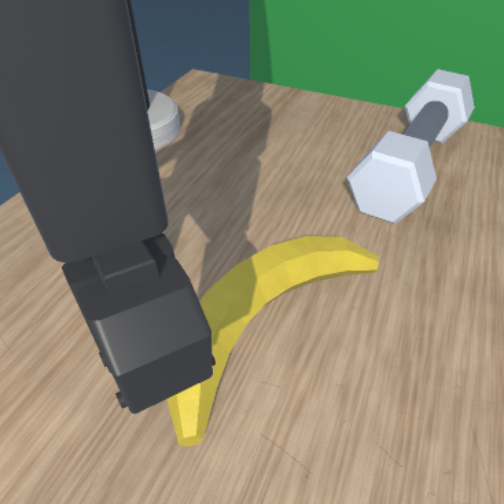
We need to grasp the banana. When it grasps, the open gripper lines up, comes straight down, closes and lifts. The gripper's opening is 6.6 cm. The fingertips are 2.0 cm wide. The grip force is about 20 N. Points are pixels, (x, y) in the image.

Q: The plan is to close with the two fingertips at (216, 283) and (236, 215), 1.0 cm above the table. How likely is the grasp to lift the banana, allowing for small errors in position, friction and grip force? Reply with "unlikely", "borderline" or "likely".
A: unlikely
